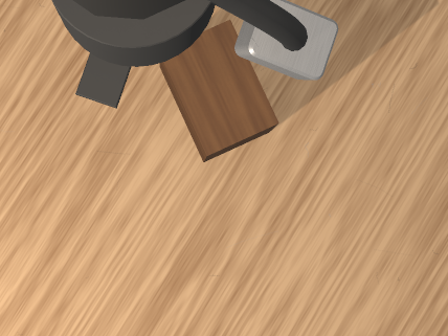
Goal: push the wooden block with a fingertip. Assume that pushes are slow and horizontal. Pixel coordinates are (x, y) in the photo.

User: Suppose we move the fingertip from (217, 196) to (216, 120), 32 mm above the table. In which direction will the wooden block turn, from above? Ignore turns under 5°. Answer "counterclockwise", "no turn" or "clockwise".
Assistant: no turn
